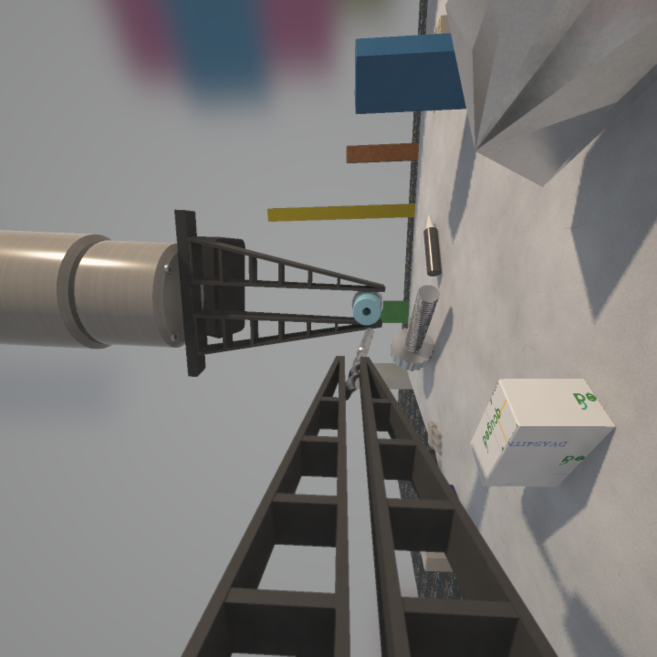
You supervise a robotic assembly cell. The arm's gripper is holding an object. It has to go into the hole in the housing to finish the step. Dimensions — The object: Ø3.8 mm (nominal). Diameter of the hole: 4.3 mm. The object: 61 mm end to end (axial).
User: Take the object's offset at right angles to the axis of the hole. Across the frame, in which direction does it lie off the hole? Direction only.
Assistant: right
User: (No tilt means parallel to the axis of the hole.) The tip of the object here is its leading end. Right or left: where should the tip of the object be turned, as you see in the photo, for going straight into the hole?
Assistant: left
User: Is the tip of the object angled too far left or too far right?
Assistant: Too far right
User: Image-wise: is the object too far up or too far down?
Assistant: Too far down
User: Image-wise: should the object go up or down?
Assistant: Up
